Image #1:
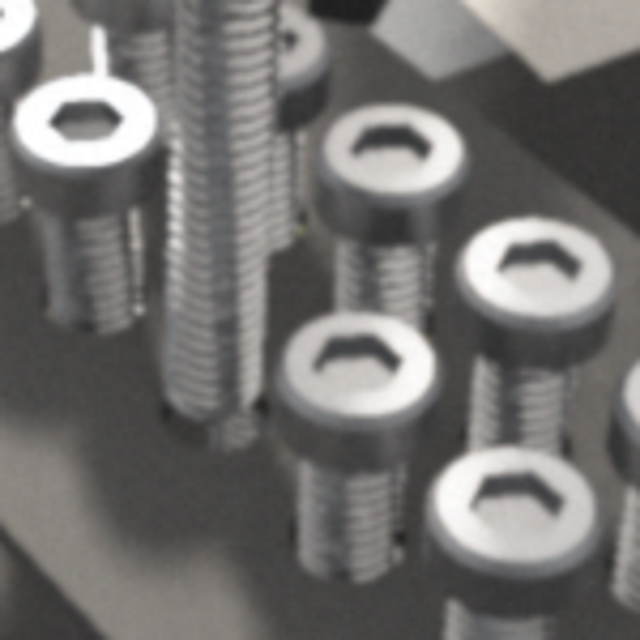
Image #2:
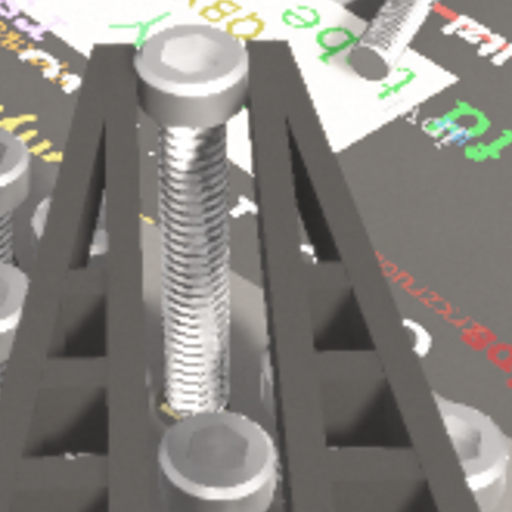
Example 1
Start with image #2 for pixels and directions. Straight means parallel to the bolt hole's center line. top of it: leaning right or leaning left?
left

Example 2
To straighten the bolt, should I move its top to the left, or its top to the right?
Top to the right

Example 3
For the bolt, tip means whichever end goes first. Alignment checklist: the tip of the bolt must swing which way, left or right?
left
